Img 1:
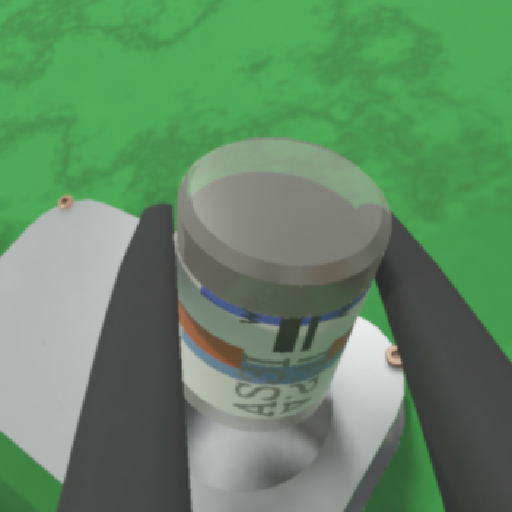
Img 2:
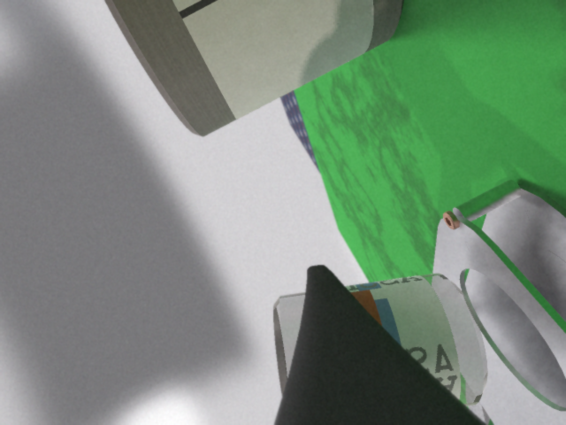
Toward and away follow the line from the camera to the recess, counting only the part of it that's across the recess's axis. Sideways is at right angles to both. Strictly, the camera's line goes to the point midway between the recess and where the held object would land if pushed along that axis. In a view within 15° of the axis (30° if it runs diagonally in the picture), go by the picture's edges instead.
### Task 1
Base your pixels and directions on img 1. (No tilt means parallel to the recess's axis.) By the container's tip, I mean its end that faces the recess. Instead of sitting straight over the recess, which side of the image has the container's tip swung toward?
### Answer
Left
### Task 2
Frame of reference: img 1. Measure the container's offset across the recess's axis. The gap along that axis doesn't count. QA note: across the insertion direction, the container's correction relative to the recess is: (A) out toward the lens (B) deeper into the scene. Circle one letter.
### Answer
A
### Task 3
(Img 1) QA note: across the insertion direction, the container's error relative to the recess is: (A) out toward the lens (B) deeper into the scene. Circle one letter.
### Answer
B
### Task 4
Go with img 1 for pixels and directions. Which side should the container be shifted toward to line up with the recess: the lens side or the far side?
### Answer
the lens side
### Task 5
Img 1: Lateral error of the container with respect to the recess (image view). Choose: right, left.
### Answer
Right
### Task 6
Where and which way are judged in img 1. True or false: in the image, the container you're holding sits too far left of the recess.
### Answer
False
